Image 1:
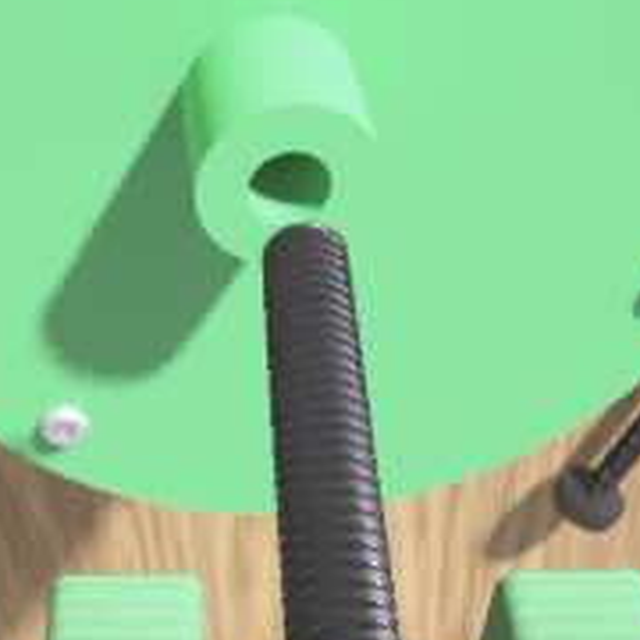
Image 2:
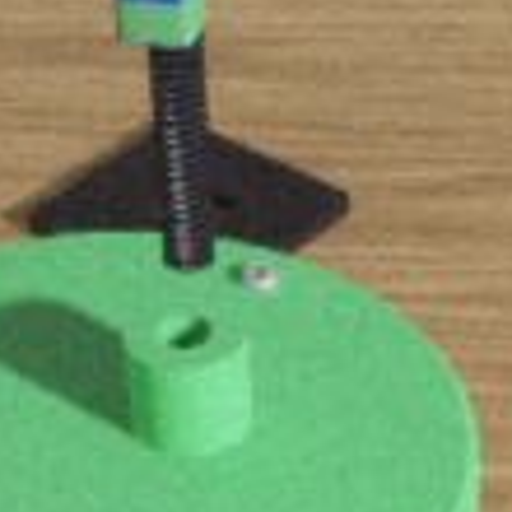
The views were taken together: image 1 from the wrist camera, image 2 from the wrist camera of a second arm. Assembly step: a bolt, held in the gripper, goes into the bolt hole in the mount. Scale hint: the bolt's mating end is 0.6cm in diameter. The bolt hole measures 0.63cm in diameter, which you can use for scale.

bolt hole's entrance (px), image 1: [289, 188]
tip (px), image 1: [304, 254]
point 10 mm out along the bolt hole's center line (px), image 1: [309, 275]
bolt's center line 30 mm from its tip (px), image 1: [339, 617]
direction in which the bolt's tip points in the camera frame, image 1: [0.01, -0.75, 0.66]
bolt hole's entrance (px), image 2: [184, 331]
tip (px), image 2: [189, 260]
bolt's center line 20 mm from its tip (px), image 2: [178, 85]
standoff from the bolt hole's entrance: 9.2 mm
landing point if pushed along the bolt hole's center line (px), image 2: [195, 330]
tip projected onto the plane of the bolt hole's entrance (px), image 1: [286, 175]
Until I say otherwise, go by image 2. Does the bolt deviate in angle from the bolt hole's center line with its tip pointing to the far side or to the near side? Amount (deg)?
near side, 5°
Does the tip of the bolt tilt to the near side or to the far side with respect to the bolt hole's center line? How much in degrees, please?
near side, 5°
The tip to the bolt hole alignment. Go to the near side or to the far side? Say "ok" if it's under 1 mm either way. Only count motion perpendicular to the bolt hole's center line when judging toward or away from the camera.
ok
